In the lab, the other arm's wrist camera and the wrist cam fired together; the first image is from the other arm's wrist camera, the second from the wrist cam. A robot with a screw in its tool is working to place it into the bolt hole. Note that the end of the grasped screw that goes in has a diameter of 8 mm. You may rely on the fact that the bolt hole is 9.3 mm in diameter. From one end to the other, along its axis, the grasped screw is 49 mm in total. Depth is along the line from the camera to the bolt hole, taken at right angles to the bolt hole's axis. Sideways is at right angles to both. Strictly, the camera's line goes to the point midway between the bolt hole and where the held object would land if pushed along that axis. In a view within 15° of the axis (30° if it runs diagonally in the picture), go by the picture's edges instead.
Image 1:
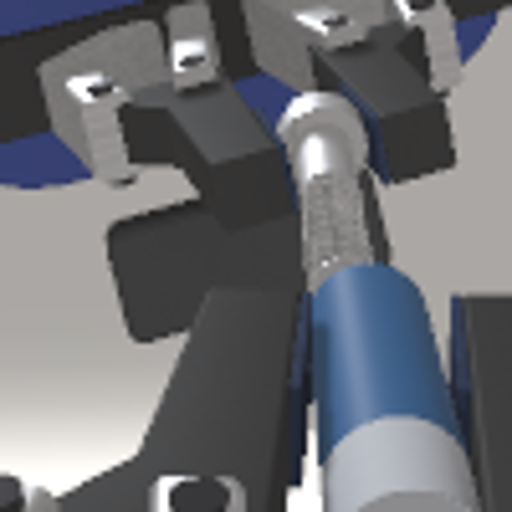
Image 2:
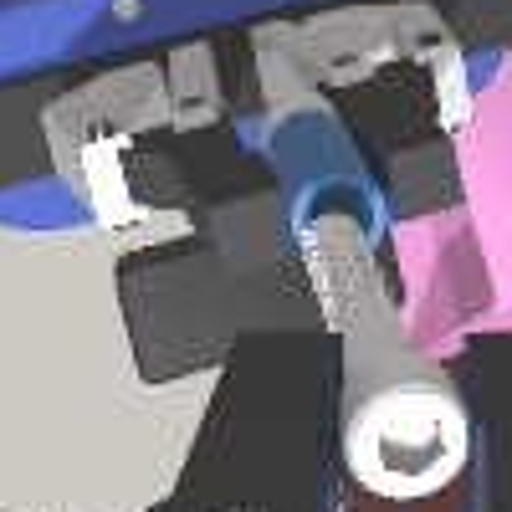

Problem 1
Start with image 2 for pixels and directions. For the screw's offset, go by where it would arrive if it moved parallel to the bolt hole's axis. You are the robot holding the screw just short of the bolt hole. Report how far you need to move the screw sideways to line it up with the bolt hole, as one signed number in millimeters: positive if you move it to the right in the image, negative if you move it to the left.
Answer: +2.0 mm
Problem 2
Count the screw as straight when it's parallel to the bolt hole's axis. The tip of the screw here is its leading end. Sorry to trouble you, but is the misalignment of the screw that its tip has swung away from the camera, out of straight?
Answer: No
